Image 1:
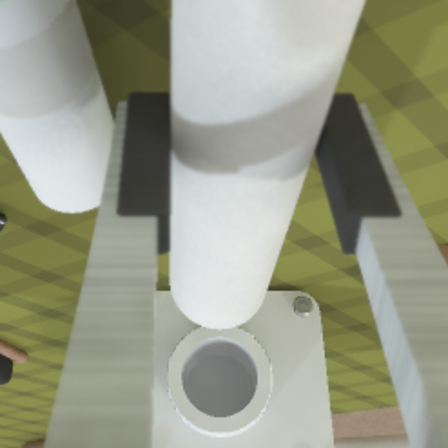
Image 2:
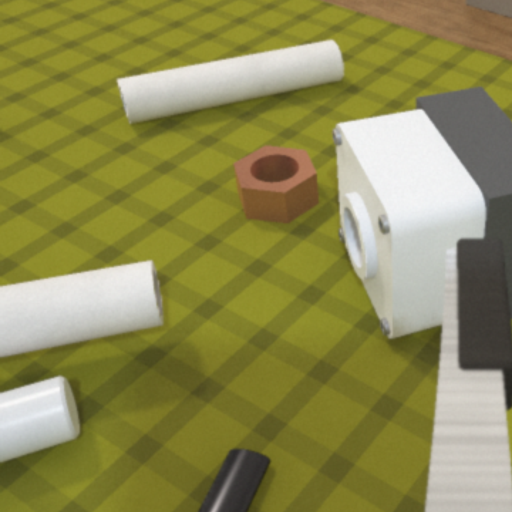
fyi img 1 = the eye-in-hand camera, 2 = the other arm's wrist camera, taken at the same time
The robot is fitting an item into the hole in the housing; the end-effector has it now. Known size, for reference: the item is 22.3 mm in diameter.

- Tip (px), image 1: (218, 279)
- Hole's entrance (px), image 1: (219, 375)
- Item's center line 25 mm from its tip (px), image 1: (225, 236)
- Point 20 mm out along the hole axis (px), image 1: (219, 358)
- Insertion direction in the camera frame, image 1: [0.05, 0.59, 0.80]
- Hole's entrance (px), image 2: (352, 237)
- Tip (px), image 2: (157, 292)
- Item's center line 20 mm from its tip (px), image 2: (93, 304)
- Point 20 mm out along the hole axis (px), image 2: (298, 249)
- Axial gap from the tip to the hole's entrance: 69 mm
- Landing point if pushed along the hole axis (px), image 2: (353, 247)
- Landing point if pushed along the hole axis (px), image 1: (219, 359)

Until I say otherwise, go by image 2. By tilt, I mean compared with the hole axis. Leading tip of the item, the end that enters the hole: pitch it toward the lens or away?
Away

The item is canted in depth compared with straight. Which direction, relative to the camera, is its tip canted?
Toward the camera

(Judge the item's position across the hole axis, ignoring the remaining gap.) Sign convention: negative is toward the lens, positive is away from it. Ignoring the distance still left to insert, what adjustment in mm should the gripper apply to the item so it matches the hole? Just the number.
-3

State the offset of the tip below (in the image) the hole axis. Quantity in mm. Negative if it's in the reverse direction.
4

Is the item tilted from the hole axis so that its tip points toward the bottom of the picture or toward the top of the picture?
Down
